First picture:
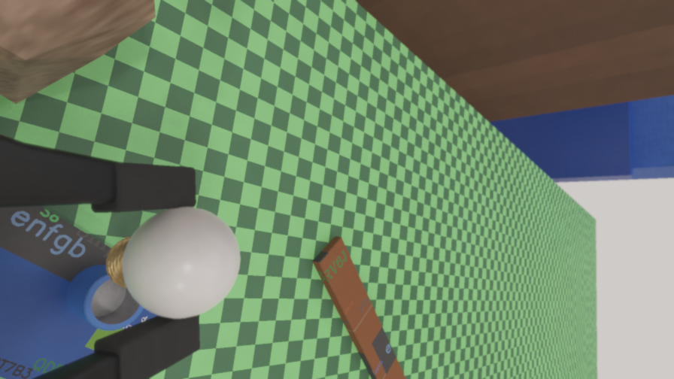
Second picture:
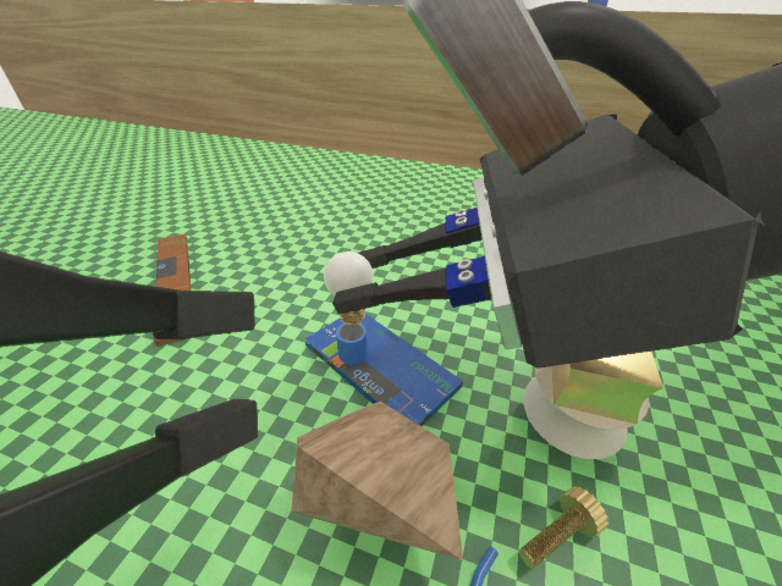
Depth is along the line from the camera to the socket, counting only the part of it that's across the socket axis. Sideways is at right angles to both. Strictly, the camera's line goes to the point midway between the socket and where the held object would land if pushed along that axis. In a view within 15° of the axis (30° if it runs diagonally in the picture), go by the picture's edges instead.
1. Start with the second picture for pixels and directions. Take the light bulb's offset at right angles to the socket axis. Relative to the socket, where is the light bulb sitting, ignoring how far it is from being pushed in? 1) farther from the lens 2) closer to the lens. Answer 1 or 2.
2
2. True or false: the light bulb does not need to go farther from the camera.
False
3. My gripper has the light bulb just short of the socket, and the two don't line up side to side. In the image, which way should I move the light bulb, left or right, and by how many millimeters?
Left, 1.5 mm
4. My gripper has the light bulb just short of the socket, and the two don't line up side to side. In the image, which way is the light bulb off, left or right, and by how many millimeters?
Right, 1.5 mm
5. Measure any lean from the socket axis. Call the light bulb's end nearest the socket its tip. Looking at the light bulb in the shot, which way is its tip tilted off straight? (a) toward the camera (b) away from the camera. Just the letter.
b
